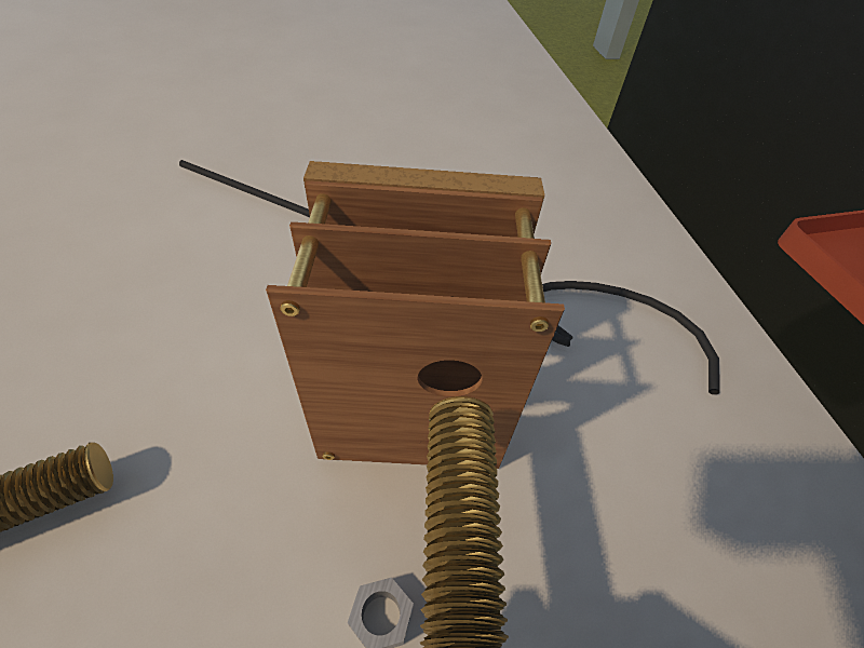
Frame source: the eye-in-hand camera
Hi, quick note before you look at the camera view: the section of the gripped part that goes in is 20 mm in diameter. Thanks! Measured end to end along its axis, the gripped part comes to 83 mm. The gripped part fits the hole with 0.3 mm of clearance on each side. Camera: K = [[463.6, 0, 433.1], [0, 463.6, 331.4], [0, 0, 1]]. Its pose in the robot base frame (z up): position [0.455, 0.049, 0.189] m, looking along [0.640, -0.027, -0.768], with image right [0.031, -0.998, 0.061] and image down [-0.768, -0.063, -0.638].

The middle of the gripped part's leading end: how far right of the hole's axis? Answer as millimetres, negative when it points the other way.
+3.5
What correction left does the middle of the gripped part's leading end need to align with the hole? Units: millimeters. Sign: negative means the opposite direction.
+3.5
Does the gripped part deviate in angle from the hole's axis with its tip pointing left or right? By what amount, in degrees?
0 degrees
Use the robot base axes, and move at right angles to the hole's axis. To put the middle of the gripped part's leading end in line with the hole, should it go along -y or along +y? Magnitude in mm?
+y, 3.7 mm
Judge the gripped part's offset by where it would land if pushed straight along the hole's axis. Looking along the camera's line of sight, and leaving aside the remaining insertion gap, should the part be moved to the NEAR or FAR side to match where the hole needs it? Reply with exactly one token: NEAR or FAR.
NEAR
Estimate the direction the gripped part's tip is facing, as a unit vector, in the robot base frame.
[1.00, 0.00, -0.02]
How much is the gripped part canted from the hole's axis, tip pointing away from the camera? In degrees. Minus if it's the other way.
+1
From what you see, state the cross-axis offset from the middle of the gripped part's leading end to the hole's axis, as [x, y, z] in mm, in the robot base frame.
[0.0, 3.7, 1.5]
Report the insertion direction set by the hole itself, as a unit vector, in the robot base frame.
[1.00, 0.00, 0.00]
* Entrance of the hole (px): (449, 379)
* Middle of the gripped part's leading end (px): (461, 412)
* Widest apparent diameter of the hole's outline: 65 px
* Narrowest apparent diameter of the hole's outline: 36 px
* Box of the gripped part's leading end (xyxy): [431, 396, 490, 427]
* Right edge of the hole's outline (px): (482, 379)
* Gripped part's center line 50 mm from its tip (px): (463, 598)
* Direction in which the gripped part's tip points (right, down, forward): [0.03, -0.75, 0.66]
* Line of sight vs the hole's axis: 56 degrees
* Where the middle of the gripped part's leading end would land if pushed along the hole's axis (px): (460, 382)
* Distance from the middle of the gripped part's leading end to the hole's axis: 4.0 mm
